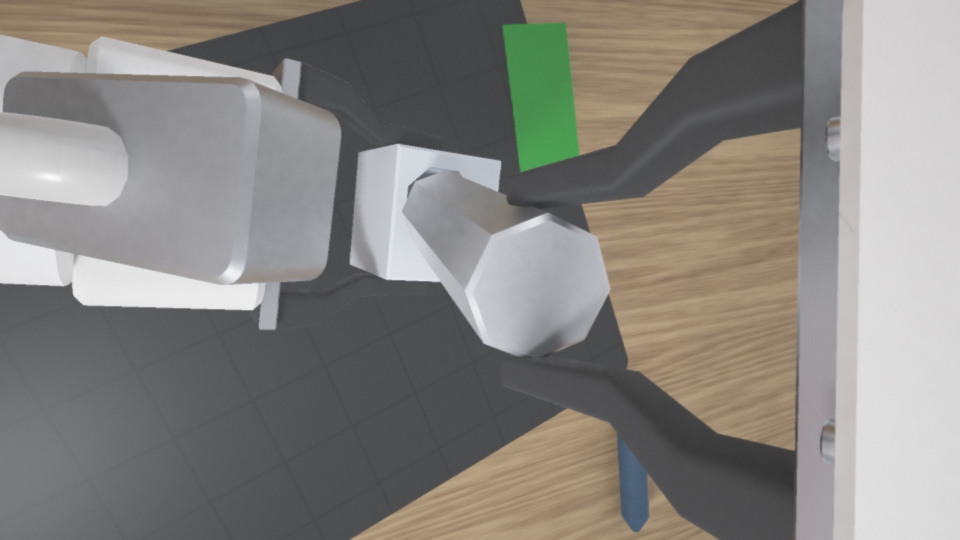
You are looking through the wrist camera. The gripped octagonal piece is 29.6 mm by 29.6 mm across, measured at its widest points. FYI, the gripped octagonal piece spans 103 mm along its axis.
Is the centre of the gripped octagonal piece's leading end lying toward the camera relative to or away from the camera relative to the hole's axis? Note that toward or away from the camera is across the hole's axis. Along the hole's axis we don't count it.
Toward
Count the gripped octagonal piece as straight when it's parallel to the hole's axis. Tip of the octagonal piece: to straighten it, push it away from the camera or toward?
Toward
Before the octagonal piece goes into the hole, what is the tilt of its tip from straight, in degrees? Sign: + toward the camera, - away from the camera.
-13.0°
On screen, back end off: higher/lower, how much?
Lower, 7.9°
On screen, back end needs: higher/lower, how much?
Higher, 7.9°
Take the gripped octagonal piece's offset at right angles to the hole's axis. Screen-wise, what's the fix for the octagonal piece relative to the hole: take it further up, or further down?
Take it further up on the screen.
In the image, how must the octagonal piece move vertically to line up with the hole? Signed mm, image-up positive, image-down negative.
+2.5 mm
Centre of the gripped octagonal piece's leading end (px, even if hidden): (443, 212)
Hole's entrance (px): (441, 205)
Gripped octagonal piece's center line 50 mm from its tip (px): (476, 238)
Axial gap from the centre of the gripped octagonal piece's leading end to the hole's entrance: 13.0 mm
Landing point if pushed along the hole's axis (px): (429, 211)
